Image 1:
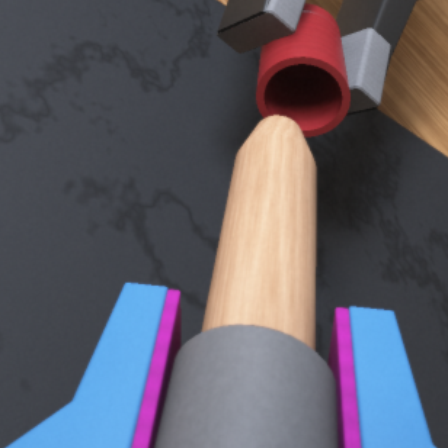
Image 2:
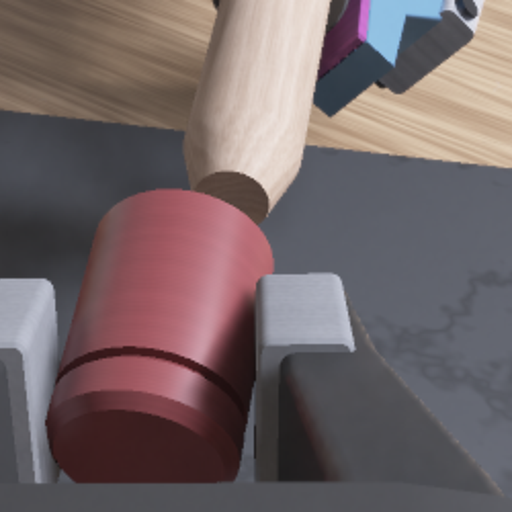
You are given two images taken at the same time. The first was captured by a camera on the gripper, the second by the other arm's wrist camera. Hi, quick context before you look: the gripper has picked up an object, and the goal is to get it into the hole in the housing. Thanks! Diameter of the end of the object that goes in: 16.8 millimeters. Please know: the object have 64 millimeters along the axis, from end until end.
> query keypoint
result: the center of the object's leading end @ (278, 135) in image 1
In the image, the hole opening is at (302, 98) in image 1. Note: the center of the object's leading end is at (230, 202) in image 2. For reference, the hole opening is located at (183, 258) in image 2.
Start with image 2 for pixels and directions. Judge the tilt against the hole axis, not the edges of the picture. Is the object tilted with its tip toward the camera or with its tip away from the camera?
It's tilted 3° with its tip toward the camera.

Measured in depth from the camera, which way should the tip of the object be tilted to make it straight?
Away from the camera

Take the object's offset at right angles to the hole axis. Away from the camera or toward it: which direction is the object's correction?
Toward the camera.

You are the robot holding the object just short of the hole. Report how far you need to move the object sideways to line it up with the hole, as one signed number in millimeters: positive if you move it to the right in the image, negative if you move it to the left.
-4.6 mm

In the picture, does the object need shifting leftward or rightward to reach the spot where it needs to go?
It needs shifting leftward.

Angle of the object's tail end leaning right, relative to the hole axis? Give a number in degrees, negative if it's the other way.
1

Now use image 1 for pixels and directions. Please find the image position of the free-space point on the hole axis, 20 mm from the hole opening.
(304, 153)

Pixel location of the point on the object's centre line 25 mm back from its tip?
(269, 229)

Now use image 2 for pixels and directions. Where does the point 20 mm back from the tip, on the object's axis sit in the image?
(251, 108)

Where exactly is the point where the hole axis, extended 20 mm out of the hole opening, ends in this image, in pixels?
(207, 149)

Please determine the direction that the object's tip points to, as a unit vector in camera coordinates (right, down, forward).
[-0.19, 0.83, -0.52]

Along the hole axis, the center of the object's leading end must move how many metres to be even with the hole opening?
0.0145 m

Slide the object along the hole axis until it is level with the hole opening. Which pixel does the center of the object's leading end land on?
(215, 282)

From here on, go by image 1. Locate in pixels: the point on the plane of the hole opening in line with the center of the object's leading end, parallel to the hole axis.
(280, 96)
